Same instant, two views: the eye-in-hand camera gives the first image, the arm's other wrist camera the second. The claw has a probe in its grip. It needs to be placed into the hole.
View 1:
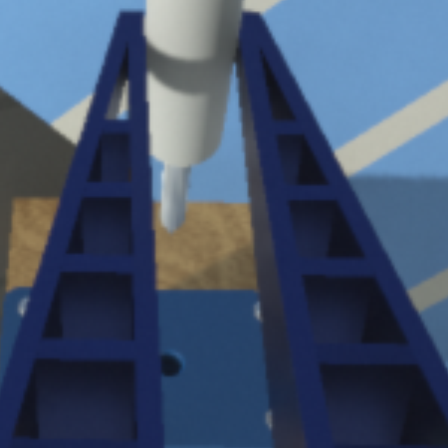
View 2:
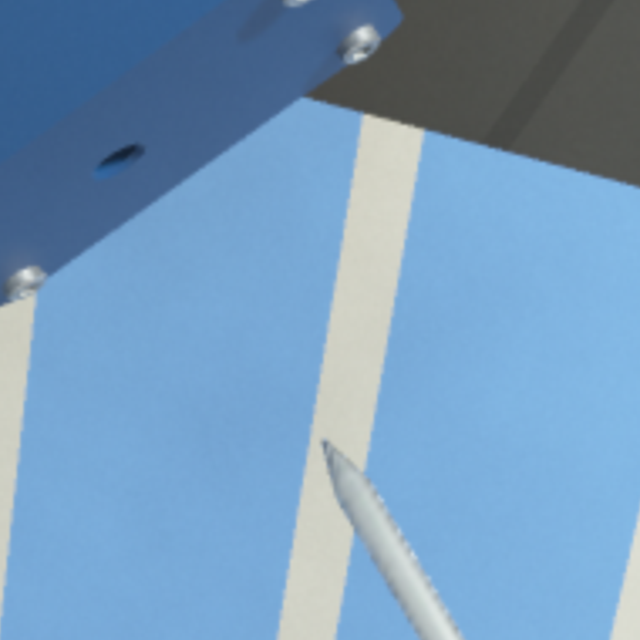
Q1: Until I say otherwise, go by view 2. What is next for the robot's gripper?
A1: Swing the probe's back end 4 degrees right and 18 degrees away from the camera, pivoting on its tip. Shift the probe 1 mm left and 2 mm toward the camera. Then push it straight in.

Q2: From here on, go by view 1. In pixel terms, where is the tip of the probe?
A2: (170, 232)

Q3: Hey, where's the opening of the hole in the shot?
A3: (168, 363)

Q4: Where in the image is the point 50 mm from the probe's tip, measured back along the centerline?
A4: (187, 75)

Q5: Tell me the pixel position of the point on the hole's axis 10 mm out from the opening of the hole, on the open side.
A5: (170, 327)

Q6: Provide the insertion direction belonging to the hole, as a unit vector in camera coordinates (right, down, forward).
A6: [0.01, 0.79, 0.61]

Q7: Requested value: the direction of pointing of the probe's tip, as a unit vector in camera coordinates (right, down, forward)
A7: [0.03, 0.55, 0.83]

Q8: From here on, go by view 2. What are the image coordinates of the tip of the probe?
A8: (323, 439)

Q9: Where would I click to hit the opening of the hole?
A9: (119, 161)

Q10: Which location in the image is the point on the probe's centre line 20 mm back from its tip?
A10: (418, 600)

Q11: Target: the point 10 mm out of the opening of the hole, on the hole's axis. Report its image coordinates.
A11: (182, 254)

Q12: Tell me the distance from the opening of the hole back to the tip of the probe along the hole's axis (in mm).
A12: 32 mm

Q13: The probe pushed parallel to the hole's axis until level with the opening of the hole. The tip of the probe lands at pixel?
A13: (133, 160)

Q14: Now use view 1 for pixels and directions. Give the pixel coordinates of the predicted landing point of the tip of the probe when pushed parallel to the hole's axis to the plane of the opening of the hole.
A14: (164, 353)

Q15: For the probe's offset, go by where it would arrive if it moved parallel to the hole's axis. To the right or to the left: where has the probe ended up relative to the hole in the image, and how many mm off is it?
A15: To the left, 1 mm

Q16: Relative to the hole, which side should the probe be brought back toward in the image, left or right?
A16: Right
